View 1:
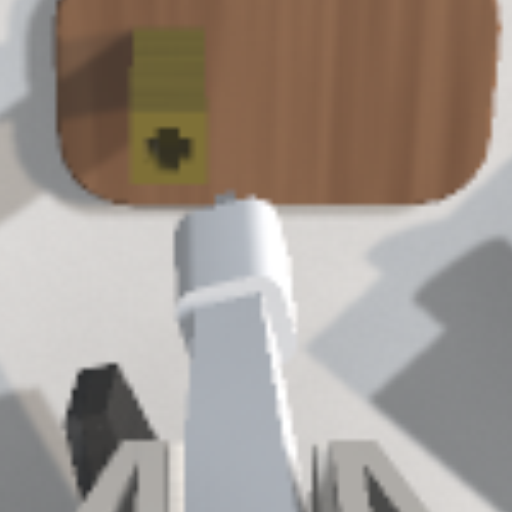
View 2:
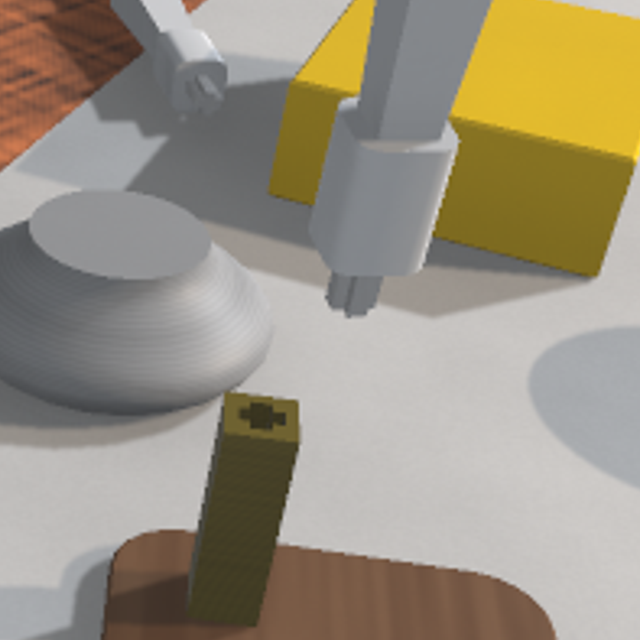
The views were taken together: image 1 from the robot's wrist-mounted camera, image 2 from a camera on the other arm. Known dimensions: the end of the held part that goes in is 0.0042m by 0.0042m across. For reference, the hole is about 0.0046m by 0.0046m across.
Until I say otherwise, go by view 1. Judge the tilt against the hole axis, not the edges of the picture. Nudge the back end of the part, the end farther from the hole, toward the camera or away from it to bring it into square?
Toward the camera
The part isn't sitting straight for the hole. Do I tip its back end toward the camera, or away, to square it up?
Toward
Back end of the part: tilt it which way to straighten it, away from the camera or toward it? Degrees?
Toward the camera, 5.2°
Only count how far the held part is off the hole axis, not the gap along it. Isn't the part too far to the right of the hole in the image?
Yes
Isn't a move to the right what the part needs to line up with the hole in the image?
No
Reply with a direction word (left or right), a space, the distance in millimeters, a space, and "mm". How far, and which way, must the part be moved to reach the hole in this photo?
left 6 mm
